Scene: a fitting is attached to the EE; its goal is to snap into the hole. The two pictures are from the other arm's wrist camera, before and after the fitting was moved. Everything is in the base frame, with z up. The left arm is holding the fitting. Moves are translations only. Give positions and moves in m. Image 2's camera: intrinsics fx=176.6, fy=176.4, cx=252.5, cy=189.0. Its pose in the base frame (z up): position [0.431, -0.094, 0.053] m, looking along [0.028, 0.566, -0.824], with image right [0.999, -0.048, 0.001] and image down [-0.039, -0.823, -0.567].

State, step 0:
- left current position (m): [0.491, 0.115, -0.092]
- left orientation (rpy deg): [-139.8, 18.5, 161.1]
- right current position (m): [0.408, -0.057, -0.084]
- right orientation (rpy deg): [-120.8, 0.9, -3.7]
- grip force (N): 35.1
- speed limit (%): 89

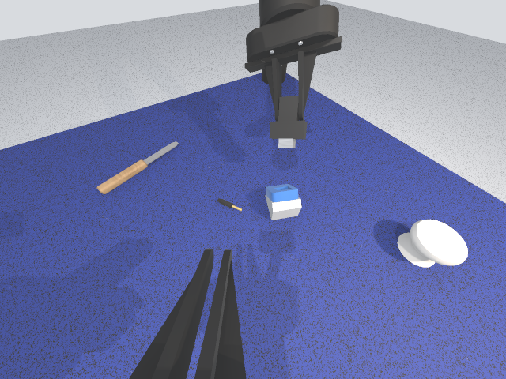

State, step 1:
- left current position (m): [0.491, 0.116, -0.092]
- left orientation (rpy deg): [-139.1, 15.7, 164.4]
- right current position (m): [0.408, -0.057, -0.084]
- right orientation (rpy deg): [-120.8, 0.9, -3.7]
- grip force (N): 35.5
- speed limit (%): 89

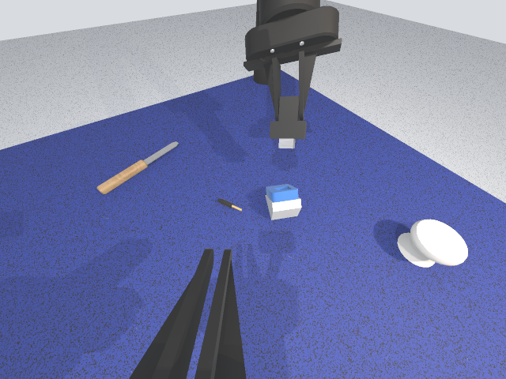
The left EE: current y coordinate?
0.116
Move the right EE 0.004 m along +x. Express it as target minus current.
[0.004, 0.000, 0.000]
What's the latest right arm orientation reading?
[-120.8, 0.9, -3.7]
